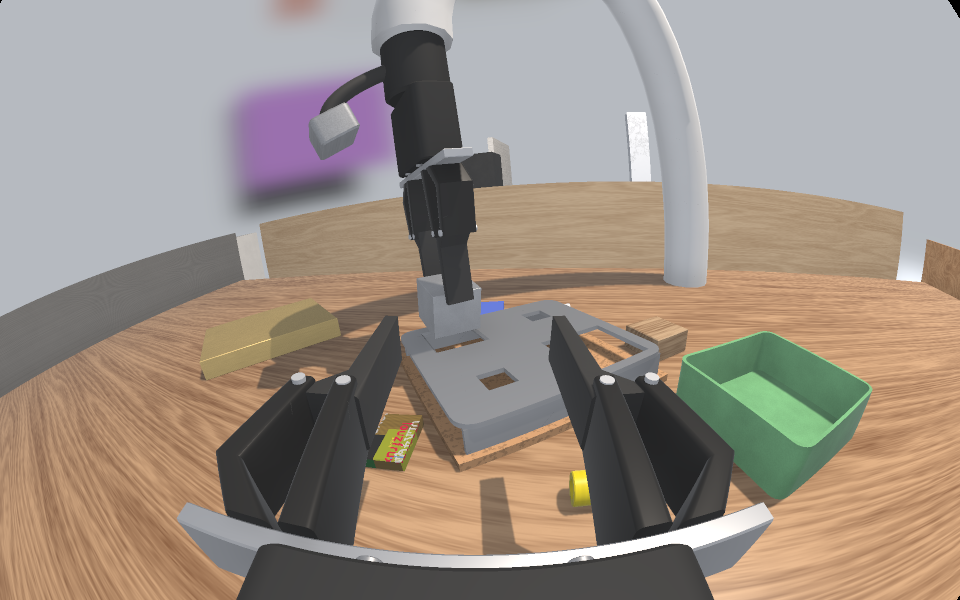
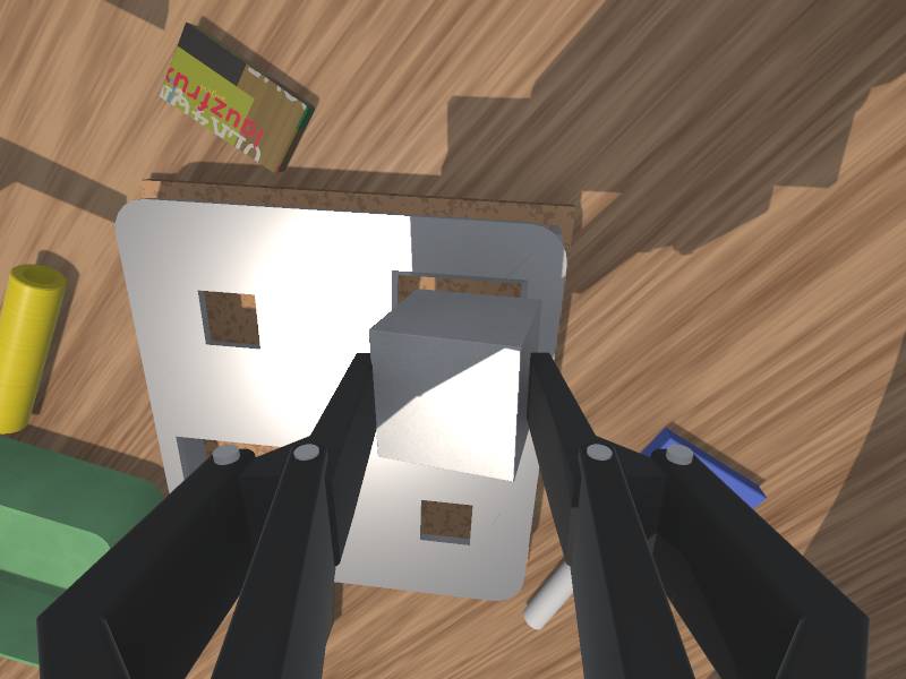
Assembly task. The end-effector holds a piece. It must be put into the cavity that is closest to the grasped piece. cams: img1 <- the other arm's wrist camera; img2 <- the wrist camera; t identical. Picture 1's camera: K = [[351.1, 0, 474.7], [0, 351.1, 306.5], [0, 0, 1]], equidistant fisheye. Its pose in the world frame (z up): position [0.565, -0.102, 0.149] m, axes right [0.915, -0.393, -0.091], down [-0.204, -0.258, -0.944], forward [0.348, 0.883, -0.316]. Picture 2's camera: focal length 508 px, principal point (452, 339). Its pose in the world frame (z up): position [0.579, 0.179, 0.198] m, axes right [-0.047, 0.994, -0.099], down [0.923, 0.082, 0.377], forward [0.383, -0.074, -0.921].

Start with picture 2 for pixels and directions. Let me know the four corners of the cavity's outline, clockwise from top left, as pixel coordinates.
(396, 276), (521, 285), (510, 397), (396, 386)
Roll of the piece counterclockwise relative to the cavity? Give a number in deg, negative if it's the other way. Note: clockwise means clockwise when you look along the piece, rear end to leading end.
3
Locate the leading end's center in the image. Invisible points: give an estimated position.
(476, 351)
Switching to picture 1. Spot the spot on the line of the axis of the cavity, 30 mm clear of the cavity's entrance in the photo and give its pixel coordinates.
(449, 303)
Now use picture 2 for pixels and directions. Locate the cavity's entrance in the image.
(455, 338)
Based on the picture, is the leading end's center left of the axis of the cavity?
No
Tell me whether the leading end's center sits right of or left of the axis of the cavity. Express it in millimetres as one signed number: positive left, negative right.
-8.0
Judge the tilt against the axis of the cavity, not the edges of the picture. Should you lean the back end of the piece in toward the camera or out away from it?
toward
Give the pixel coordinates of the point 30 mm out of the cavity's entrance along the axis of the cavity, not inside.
(446, 375)
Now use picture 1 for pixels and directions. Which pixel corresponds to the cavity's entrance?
(453, 336)
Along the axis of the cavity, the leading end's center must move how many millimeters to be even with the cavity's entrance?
10.6 mm
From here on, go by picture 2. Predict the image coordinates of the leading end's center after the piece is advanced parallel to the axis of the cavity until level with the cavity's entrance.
(478, 339)
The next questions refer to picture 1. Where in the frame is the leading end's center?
(448, 322)
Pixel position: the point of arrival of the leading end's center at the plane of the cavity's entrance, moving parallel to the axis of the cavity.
(450, 333)
